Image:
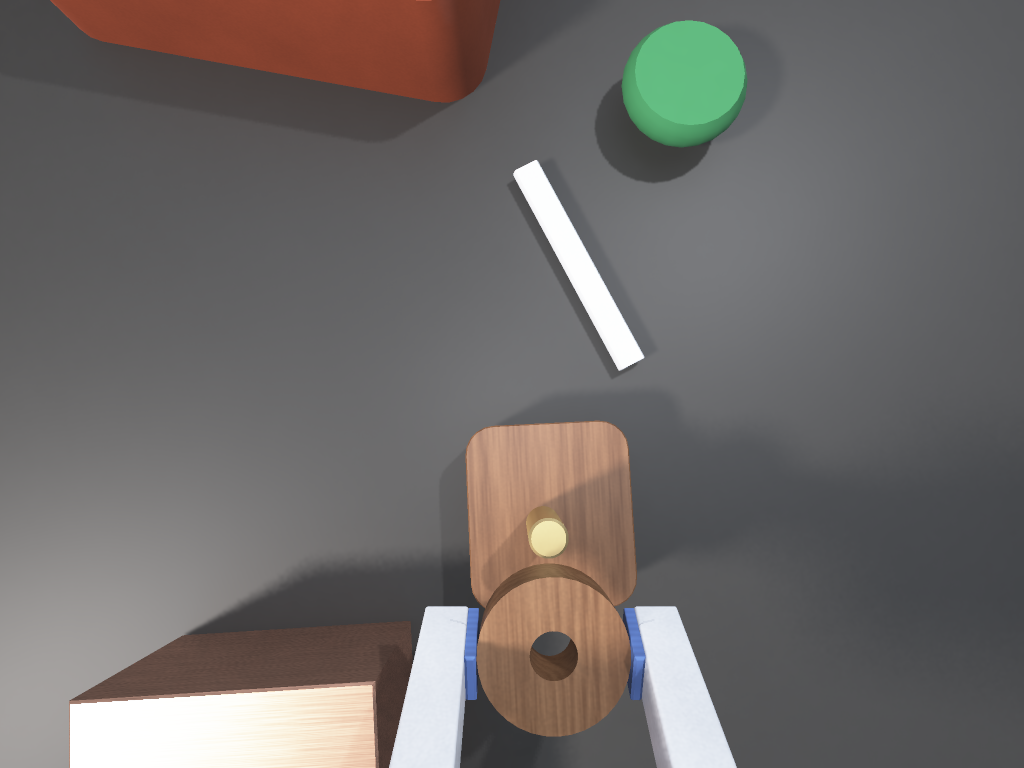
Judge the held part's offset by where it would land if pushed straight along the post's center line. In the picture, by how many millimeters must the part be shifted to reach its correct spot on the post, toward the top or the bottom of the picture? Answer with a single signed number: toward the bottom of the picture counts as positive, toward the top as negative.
-20 mm
